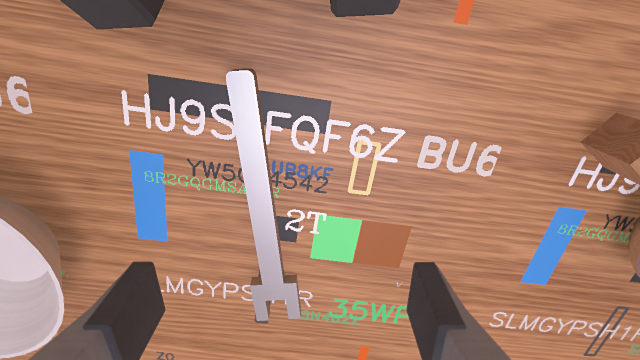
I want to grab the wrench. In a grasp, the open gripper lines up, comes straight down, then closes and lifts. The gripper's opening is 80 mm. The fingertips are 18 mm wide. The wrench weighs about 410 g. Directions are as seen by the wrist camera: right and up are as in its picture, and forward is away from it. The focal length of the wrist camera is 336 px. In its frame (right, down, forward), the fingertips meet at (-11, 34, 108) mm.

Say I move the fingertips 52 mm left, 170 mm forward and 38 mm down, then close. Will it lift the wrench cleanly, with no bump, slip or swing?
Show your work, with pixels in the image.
Open fingertips: (194, 266) and (291, 266)
Their height above the table: 20 mm
Way in: clear.
Between the pads: nothing. They close 9 mm short of it.
Answer: No

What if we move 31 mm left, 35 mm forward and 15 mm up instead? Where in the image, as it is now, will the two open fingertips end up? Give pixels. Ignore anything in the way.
(127, 225) and (315, 226)

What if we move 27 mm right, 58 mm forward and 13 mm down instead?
(271, 275) and (433, 275)

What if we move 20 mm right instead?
(222, 286) and (470, 286)

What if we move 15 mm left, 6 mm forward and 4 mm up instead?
(124, 268) and (361, 268)
